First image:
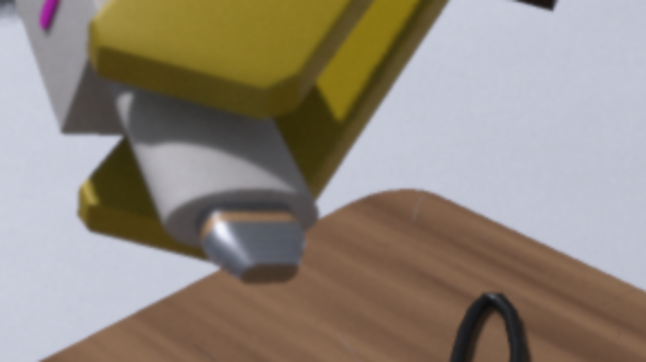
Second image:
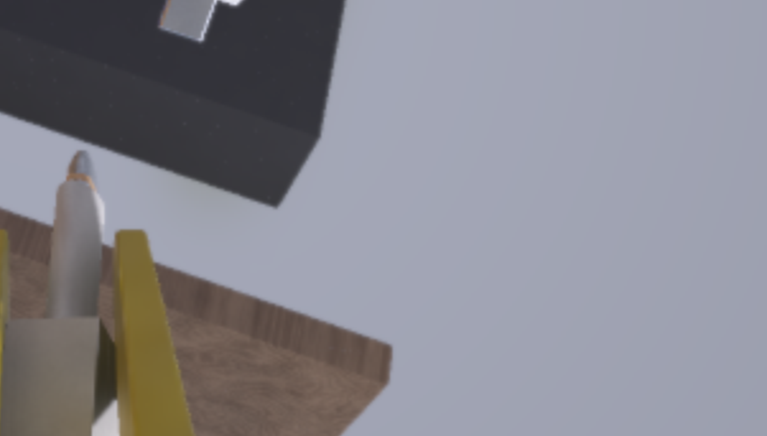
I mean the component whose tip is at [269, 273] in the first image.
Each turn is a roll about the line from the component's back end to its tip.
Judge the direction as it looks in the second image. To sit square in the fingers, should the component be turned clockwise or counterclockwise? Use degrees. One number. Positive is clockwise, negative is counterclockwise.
14
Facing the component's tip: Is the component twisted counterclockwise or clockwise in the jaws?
Clockwise
